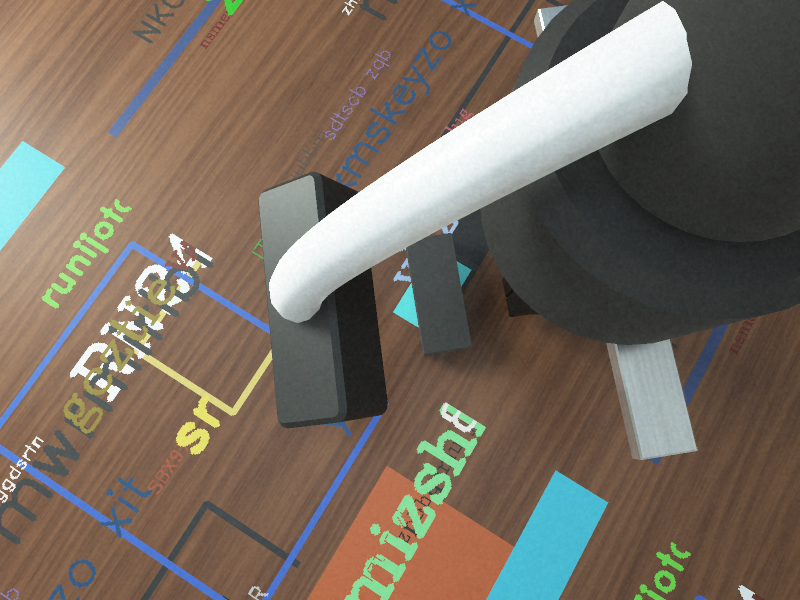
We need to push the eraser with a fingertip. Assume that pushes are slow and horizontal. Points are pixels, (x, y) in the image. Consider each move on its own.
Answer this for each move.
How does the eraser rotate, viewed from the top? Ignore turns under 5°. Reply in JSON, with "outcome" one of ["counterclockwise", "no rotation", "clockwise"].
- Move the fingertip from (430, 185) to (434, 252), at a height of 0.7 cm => {"outcome": "no rotation"}
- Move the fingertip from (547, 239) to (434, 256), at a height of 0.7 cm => {"outcome": "counterclockwise"}
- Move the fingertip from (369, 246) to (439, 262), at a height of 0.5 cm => {"outcome": "clockwise"}
